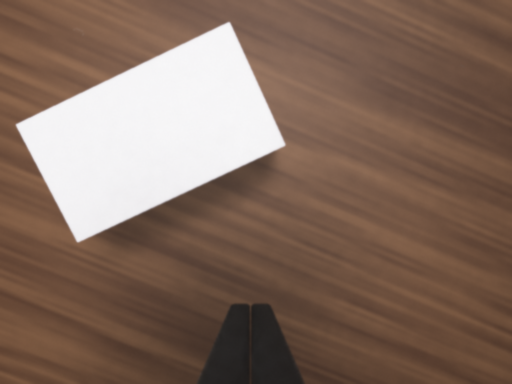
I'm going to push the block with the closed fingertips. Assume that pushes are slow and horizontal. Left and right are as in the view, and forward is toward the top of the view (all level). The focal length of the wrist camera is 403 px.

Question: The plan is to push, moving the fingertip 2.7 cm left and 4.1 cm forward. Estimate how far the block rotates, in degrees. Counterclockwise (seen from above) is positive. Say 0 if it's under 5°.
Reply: -35
